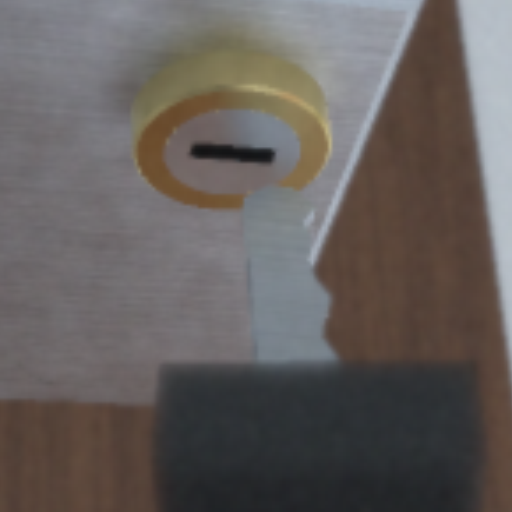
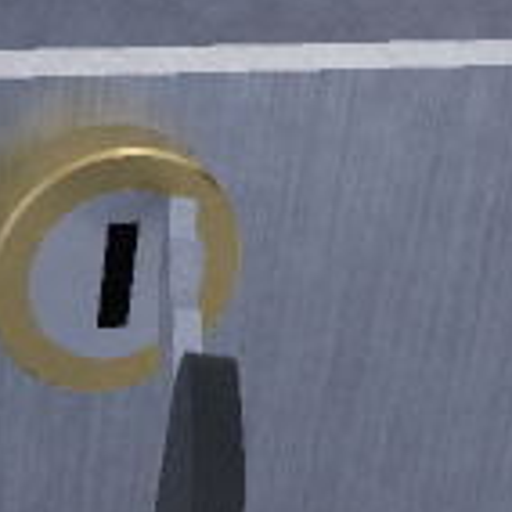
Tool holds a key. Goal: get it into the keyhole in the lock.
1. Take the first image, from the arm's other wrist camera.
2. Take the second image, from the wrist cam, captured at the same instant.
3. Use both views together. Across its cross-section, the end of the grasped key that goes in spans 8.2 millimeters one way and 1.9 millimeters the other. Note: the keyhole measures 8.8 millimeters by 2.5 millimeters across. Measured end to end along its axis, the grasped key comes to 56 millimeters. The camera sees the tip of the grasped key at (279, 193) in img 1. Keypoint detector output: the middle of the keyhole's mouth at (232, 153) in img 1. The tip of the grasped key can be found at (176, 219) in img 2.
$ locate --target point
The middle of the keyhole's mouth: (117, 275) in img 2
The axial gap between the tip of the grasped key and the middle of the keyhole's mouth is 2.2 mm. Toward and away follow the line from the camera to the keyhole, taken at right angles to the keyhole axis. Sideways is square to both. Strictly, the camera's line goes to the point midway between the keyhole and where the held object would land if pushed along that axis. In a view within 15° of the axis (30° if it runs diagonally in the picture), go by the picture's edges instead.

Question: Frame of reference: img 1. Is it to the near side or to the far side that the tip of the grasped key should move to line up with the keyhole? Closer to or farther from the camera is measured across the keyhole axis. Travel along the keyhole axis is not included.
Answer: Near side
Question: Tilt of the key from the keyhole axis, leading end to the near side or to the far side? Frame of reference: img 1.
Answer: Far side
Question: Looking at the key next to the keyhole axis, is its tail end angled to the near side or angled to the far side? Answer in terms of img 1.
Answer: Near side
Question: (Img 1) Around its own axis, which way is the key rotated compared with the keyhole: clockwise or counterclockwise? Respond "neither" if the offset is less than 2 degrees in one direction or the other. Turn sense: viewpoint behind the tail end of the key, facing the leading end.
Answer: neither
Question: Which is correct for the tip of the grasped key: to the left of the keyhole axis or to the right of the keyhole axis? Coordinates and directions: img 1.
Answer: Right
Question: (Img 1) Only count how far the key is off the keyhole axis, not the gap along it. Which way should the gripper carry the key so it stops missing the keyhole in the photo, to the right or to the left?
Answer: It should carry it to the left.
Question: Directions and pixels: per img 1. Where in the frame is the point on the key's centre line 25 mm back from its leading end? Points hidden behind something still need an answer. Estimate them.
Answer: (296, 339)
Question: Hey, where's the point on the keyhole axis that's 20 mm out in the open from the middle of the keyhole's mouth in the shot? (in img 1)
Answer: (245, 316)
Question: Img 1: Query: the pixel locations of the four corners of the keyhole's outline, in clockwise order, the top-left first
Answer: (192, 141), (277, 149), (271, 164), (188, 157)
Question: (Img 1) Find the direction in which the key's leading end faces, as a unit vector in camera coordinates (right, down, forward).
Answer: [-0.10, -0.66, 0.74]
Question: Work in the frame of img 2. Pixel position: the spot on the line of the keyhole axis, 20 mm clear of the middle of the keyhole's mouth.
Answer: (216, 404)
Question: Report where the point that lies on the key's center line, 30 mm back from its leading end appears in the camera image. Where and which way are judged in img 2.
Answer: (184, 450)
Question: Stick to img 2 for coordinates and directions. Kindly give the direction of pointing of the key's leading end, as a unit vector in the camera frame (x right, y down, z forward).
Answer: [-0.05, -0.60, 0.80]
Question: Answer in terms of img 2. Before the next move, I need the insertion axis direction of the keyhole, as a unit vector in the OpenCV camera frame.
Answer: [-0.39, -0.53, 0.75]
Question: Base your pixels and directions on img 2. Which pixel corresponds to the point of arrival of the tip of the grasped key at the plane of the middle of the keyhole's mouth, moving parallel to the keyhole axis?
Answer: (166, 206)
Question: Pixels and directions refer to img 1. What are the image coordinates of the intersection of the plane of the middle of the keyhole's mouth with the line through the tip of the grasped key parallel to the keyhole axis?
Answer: (278, 177)
